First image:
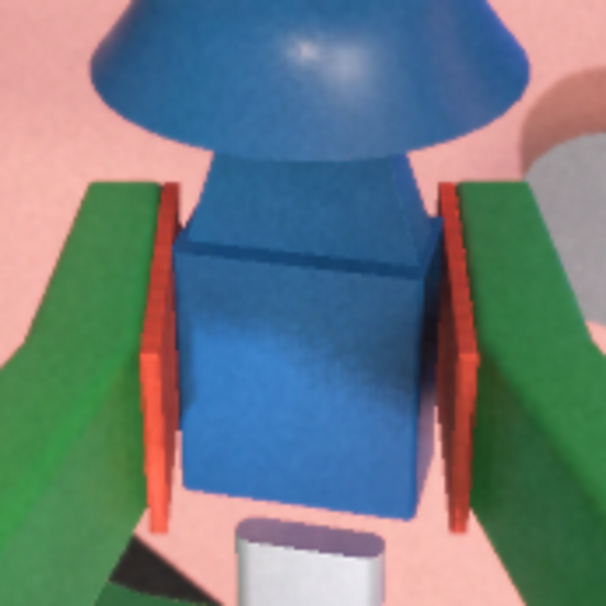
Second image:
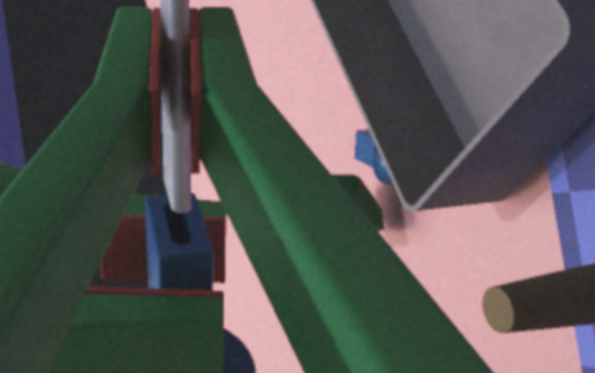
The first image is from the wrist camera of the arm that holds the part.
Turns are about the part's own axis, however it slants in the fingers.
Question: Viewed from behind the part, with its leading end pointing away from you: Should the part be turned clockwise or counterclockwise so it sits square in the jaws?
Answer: counterclockwise
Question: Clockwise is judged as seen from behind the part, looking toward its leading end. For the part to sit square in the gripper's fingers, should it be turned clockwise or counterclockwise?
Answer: counterclockwise
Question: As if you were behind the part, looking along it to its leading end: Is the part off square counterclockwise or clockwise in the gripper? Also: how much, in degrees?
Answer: 12.8° clockwise
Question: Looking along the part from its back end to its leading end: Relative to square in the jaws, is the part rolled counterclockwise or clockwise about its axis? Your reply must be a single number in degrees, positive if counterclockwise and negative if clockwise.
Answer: -12.8
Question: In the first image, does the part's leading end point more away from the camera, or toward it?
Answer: away
